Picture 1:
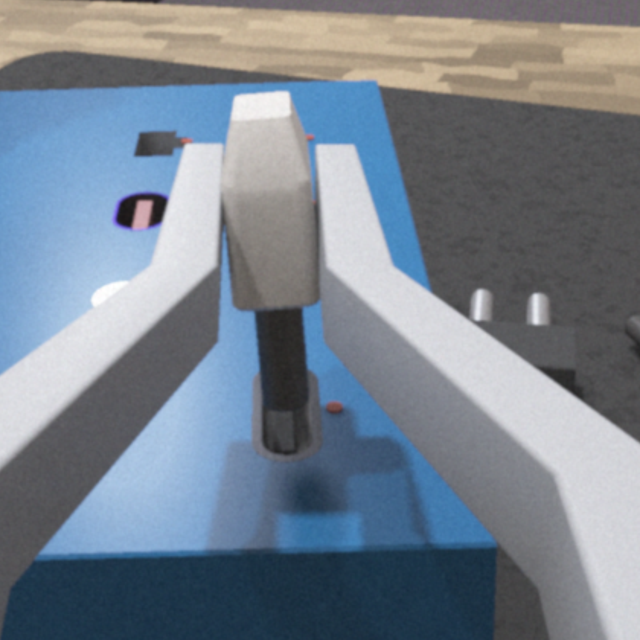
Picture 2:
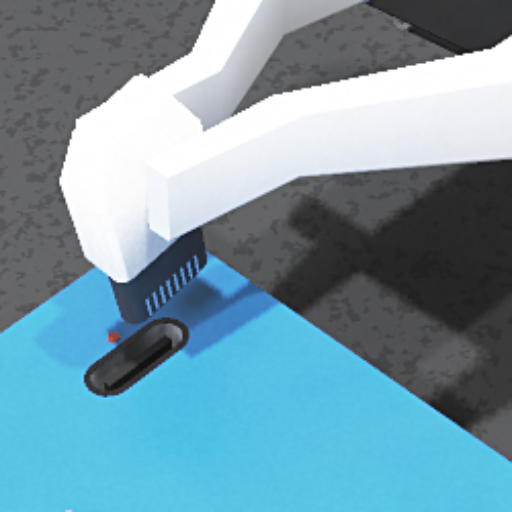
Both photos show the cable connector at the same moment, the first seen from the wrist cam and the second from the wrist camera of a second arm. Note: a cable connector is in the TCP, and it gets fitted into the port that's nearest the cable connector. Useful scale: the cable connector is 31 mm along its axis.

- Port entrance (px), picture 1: [286, 410]
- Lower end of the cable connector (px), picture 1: [285, 378]
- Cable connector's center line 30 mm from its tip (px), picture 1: [262, 116]
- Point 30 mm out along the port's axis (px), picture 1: [279, 179]
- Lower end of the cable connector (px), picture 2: [164, 286]
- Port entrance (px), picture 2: [137, 356]
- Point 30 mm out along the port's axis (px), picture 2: [108, 188]
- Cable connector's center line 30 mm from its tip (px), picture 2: [122, 121]
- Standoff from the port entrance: 9.0 mm
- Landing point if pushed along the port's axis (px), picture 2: [169, 332]
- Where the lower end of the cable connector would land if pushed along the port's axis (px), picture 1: [287, 447]
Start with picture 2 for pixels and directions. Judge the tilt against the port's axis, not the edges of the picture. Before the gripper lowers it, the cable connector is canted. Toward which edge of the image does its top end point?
Left
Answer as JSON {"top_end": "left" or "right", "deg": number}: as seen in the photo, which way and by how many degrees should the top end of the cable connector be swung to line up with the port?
{"top_end": "right", "deg": 5}
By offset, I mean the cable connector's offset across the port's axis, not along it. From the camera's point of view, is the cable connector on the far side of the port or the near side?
The far side
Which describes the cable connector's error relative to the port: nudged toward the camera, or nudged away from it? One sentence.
It's nudged away from the camera.
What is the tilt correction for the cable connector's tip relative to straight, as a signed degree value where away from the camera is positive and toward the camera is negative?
-7°
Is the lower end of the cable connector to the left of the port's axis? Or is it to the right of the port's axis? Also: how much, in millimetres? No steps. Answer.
Right, 5.8 mm
